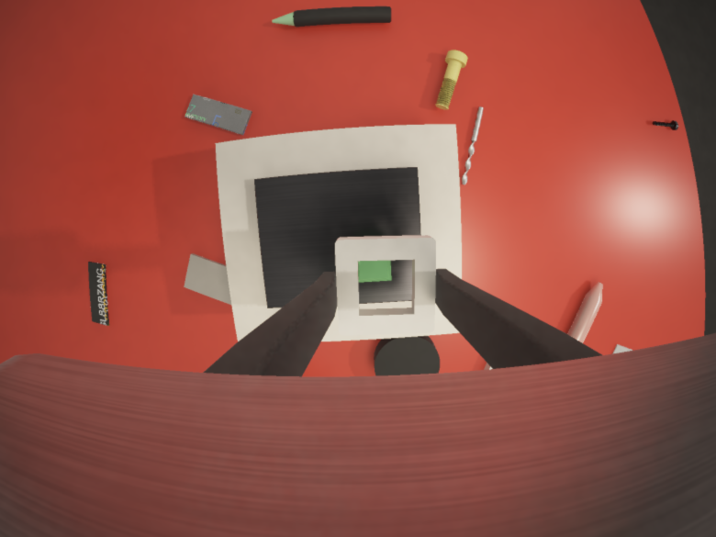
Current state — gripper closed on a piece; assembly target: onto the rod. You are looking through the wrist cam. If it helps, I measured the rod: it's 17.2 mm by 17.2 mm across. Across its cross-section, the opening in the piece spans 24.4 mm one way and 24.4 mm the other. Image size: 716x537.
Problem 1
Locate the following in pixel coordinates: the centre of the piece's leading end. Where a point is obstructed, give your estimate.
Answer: [385, 282]
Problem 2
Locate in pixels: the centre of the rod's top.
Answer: [372, 264]
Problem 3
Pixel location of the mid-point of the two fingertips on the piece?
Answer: [385, 286]
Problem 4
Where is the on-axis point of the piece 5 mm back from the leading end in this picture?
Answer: [385, 285]
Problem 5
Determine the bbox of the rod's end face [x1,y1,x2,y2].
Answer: [357, 250, 387, 279]
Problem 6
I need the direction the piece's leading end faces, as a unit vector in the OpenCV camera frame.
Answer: [0.01, -0.20, 0.98]
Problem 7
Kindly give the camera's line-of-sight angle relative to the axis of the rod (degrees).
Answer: 11
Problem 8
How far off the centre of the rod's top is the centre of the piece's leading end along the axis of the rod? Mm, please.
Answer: Hard to tell from nearly end-on: roughly 0 to 18 mm. A side view would settle it.
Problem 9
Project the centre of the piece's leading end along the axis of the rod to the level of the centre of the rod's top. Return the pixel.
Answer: [384, 278]
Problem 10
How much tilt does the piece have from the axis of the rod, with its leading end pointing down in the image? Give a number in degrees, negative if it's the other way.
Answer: 0
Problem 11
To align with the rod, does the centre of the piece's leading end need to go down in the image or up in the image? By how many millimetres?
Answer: 7 mm up
